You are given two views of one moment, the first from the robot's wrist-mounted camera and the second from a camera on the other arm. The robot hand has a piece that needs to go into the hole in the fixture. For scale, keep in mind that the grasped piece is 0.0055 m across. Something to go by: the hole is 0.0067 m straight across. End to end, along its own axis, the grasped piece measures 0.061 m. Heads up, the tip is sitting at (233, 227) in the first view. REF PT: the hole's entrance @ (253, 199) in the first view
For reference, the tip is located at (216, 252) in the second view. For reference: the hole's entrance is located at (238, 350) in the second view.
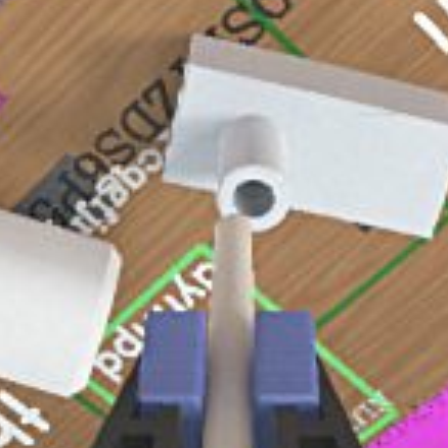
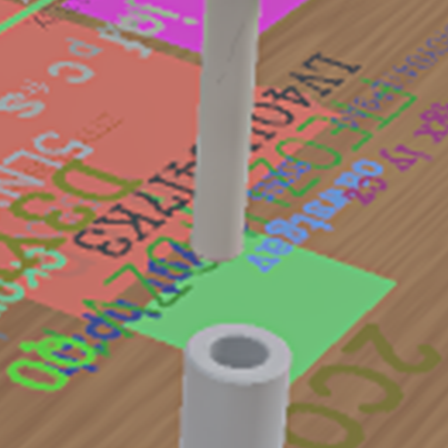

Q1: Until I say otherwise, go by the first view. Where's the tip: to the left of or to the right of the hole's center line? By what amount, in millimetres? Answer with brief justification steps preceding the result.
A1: Tip at (233, 227), hole at (253, 199)
Gap along the axis ≈ 11.9 mm
Pushed straight in, it lands at (234, 193)
Its miss has a component of 18.7 px to the left
Scale that way ≈ 6.33 px/mm
Offset = 18.7 / 6.33 = 3.0 mm
So: 3.0 mm left
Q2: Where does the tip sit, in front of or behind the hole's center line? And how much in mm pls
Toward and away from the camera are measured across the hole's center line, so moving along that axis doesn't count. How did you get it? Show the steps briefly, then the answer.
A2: The first view: tip at (233, 227), hole at (253, 199)
The second view: tip at (216, 252), hole at (238, 350)
Let g be the gap along the axis, d the offset away from the first view's camera, and s the offset to the right in the first view
s ≈ -3.0 mm
In the first view it looks 4.2 mm out along the axis: 0.43 g + 0.9 d + 0.02 s = 4.2
In the second view it looks 10.1 mm out along the axis: 0.84 g - 0.52 d + 0.16 s = 10.1
Solving: g = 12.0 mm, d = -1.0 mm
So: 1.0 mm in front
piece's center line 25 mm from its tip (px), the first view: (231, 316)
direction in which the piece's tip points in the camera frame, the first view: [0.00, -0.48, 0.88]
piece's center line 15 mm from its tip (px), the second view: (224, 124)
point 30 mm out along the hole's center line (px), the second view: (257, 99)
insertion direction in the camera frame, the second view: [-0.10, 0.73, 0.67]
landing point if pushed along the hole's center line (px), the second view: (210, 348)
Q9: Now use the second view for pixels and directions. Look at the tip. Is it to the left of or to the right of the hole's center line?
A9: left
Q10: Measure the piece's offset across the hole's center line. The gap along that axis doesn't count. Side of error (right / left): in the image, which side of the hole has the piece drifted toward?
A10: Left
